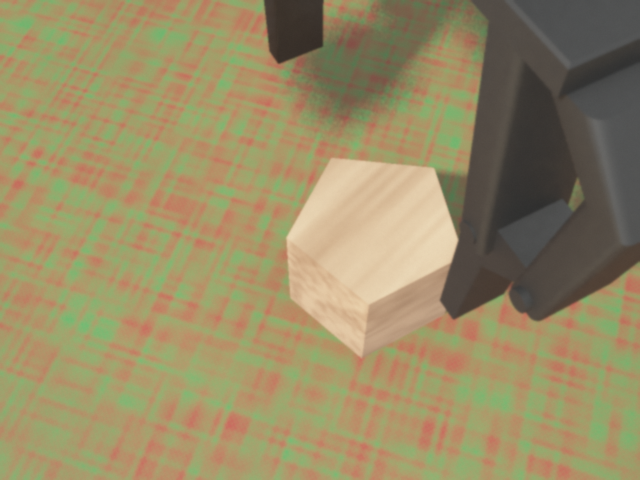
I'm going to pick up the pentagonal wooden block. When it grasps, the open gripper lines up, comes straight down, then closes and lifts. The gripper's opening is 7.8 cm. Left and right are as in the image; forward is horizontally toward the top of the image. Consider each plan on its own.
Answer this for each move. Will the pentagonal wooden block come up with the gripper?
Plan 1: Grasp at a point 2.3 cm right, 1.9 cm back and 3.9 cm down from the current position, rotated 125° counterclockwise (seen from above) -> No.
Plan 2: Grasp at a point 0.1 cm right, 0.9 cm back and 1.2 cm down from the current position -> No.
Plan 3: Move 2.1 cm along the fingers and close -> Yes.
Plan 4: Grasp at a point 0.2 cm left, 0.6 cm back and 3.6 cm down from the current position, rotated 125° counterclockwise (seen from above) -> Yes.
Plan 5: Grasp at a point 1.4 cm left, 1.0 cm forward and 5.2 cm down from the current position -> No.
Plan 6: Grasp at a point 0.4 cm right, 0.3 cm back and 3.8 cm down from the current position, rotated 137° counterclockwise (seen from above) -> Yes.
